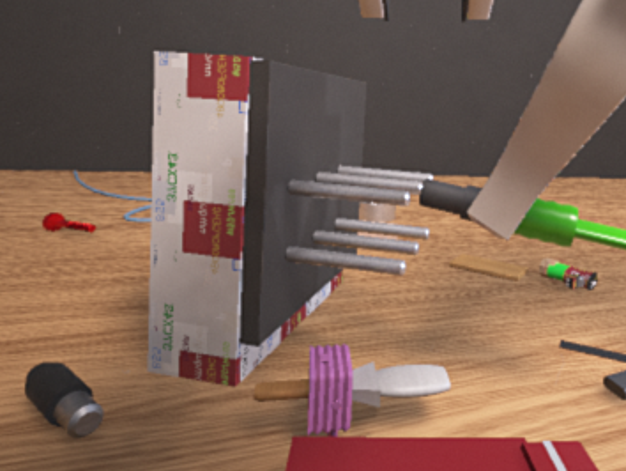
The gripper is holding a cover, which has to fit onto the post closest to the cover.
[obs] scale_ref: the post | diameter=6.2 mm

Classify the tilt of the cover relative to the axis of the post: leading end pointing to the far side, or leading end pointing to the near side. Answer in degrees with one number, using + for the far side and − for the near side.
2

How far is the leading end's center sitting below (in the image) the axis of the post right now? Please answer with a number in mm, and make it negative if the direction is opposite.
-3

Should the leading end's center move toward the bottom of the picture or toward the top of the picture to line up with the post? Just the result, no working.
down

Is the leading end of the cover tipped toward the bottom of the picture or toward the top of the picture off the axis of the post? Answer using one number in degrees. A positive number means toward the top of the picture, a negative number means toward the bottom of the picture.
8

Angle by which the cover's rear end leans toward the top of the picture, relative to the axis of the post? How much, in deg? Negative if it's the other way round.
-8

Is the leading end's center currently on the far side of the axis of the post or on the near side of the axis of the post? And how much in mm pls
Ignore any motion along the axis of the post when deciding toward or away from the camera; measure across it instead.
Can't tell exactly from this view: somewhere between 4 mm to the near side and 11 mm to the far side. I'd look again from closer, or from another side.
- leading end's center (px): (423,191)
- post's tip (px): (409,199)
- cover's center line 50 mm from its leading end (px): (549,222)
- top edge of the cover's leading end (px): (426,178)
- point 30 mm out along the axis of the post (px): (484,206)
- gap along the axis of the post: 5 mm
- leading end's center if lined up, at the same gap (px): (421,200)
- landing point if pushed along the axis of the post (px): (410,190)
